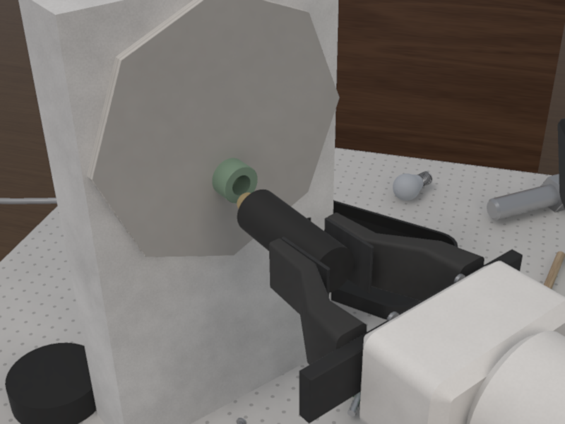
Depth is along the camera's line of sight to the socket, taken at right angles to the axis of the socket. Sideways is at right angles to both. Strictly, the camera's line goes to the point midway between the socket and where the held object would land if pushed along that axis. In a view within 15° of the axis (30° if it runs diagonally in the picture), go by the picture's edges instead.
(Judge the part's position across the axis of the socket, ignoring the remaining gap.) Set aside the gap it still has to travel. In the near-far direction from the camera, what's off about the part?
It's too near the camera.
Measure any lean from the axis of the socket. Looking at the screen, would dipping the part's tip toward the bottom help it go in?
Yes
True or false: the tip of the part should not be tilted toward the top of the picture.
True
